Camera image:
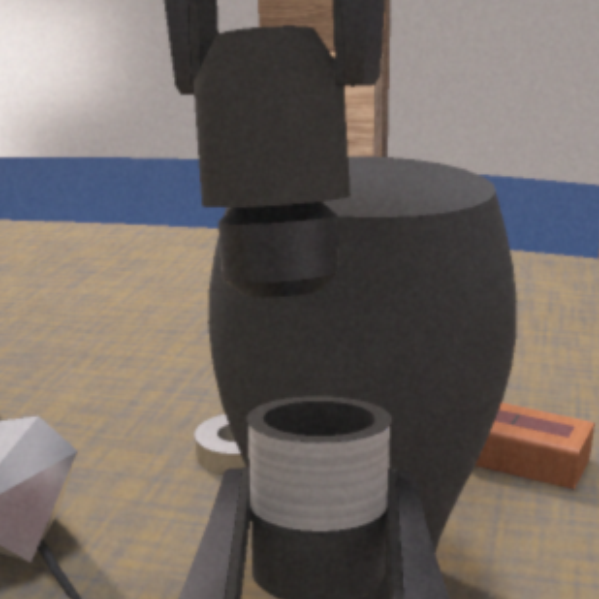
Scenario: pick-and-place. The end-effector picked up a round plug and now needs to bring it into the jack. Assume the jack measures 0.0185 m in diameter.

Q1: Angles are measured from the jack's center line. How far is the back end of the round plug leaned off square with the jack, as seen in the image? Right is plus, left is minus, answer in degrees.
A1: -4°
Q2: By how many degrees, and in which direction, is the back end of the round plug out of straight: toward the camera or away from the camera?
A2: 2°, away from the camera
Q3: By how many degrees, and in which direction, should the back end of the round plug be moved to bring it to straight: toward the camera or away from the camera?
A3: 2°, toward the camera
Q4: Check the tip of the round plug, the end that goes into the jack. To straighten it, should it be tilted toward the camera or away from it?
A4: Away from it
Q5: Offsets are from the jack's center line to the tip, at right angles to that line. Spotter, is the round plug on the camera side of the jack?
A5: Yes
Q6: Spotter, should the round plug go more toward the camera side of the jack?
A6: No
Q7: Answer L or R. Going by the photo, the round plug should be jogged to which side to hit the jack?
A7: R
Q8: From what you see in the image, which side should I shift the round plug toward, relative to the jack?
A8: The right
